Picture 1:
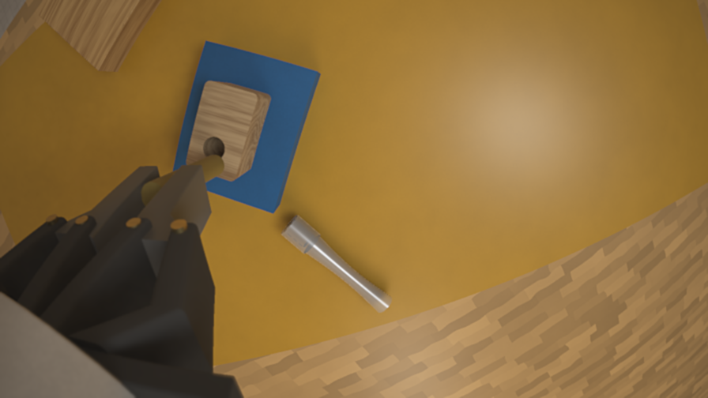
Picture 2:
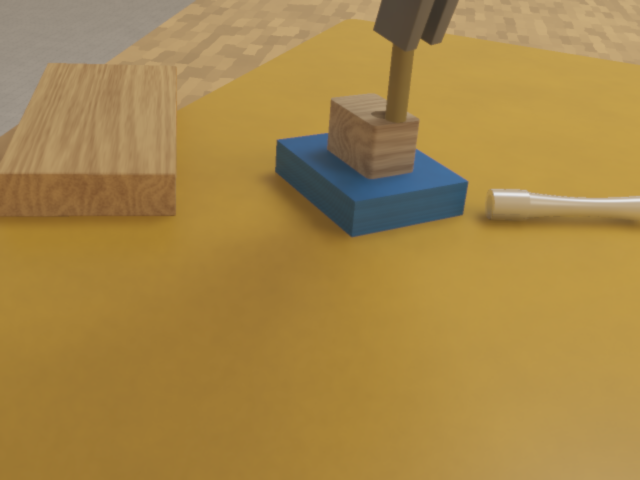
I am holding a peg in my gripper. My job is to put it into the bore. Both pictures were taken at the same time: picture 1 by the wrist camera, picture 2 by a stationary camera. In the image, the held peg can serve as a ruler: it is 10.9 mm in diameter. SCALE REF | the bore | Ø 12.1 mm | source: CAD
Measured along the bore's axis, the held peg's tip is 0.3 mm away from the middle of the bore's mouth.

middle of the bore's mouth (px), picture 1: (213, 148)
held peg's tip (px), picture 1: (214, 165)
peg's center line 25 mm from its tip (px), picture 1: (193, 175)
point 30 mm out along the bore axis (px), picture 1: (188, 158)
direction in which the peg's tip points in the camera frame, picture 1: [0.03, -0.27, 0.96]
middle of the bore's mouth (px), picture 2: (382, 114)
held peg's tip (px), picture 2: (395, 118)
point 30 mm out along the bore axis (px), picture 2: (389, 57)
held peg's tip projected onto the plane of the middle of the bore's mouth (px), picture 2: (395, 119)
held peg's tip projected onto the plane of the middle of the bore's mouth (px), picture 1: (214, 165)

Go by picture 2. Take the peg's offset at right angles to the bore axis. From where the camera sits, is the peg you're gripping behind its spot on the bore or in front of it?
In front

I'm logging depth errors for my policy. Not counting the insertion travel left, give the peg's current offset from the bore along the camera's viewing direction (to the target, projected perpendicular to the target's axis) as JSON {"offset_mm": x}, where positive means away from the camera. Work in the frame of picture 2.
{"offset_mm": -5.0}

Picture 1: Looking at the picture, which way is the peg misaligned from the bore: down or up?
Down

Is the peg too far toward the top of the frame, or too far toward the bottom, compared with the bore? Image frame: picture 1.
Too far toward the bottom
